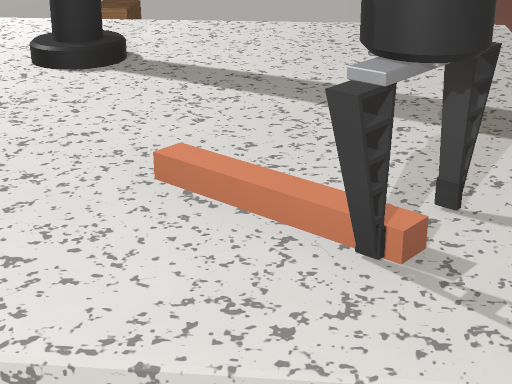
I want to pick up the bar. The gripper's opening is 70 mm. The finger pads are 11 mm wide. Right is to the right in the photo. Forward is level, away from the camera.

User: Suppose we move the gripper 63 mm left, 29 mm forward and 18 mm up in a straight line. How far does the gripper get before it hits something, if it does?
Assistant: All the way
